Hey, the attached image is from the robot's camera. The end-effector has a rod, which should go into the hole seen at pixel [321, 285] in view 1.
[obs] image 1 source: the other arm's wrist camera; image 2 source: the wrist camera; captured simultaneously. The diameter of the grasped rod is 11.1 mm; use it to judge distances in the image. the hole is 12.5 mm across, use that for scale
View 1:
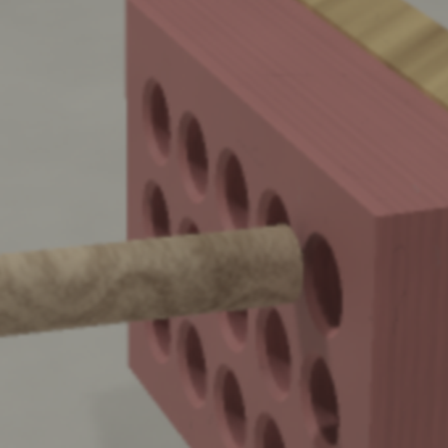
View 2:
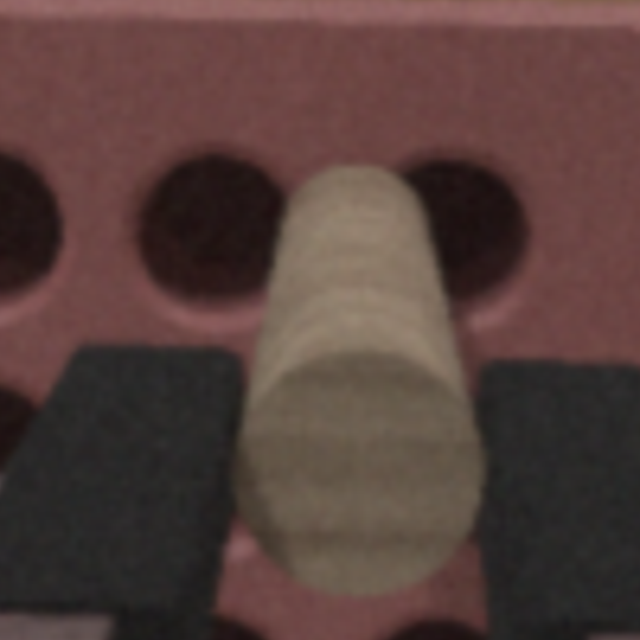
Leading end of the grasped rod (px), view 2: [354, 237]
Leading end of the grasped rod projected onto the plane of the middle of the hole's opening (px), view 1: [302, 262]
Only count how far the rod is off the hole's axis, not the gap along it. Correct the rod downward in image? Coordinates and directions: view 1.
Yes
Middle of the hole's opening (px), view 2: [450, 241]
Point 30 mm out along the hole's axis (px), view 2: [461, 313]
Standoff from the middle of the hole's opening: 2.2 mm
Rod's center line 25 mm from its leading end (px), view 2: [355, 282]
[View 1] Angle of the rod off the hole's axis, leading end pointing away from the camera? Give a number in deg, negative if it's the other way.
1
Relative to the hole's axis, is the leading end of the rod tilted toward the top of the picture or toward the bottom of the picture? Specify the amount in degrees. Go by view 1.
2° down
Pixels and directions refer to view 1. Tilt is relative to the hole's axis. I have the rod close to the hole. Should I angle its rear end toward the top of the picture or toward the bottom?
Bottom
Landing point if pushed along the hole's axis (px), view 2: [354, 233]
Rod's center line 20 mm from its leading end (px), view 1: [152, 279]
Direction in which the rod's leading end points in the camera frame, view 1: [0.91, -0.08, 0.42]
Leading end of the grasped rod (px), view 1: [287, 264]
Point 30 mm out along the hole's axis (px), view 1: [113, 315]
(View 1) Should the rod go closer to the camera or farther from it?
Closer
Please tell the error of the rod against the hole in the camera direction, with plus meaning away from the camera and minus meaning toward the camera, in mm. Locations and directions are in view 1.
+6.5 mm
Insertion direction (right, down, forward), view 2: [-0.03, -0.06, 1.00]
